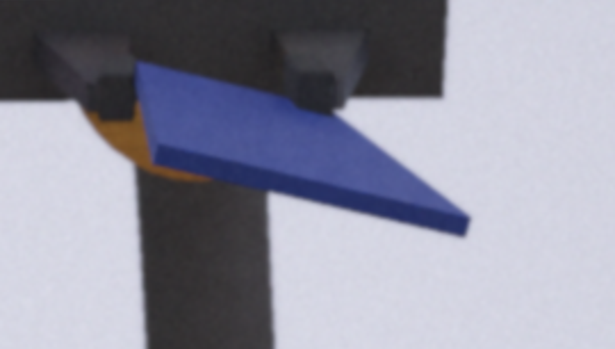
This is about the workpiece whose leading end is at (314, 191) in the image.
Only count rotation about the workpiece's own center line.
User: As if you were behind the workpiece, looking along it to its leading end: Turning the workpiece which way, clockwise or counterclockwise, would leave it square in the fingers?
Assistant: Clockwise

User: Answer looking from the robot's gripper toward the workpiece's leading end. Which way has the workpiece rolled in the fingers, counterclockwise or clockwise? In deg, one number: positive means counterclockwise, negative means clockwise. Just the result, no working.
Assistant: 14

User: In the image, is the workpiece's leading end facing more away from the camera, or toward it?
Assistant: Toward
